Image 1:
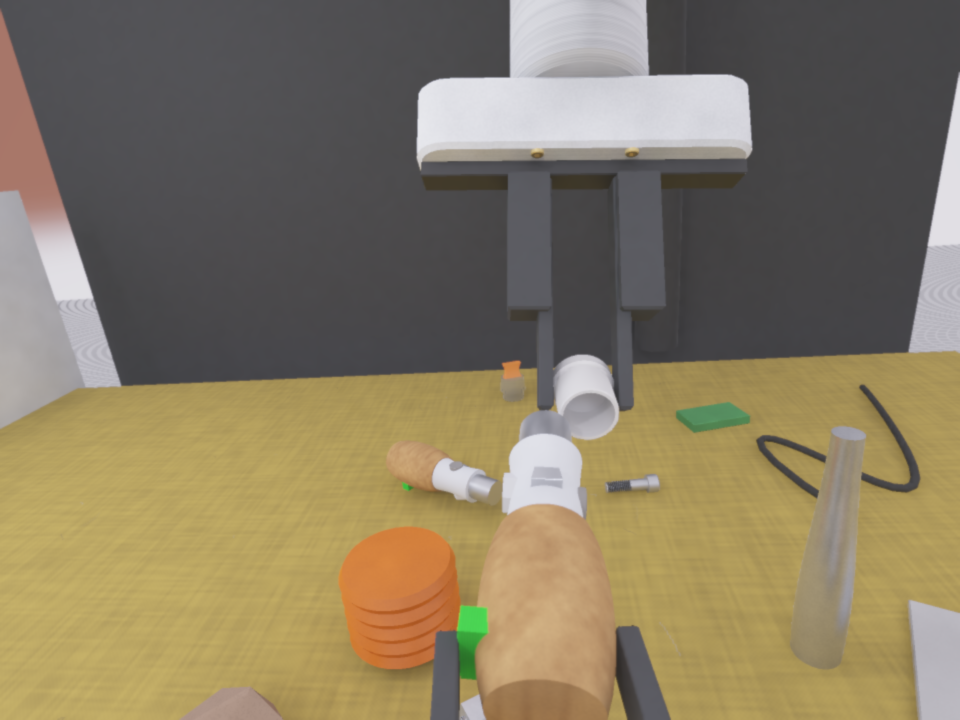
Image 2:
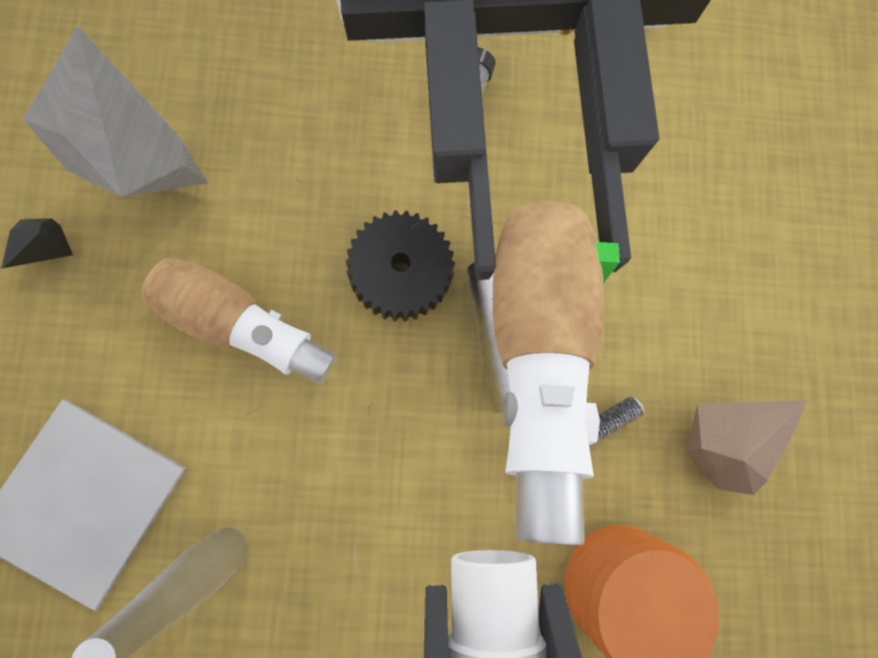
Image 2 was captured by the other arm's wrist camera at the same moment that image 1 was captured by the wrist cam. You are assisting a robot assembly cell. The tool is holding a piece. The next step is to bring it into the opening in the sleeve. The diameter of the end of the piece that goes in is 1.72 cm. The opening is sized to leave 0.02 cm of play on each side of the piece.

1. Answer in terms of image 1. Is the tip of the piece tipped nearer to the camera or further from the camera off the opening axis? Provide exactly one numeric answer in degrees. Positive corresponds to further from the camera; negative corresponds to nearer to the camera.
-4.7

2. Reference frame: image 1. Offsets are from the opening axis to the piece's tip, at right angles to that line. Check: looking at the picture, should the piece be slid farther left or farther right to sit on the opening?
Farther right

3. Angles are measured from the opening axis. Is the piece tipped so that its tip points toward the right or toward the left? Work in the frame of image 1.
Its tip points toward the right.

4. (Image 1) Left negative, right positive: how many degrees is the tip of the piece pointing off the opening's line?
4.9°
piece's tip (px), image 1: (545, 429)
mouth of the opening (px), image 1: (589, 415)
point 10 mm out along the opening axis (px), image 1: (593, 431)
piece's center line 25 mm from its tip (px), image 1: (545, 481)
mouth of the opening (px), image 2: (493, 556)
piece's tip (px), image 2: (549, 542)
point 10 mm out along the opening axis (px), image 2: (491, 513)
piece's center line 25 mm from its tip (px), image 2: (548, 442)
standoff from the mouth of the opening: 2.7 mm
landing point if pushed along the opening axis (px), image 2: (550, 553)
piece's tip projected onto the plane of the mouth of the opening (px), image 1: (544, 425)
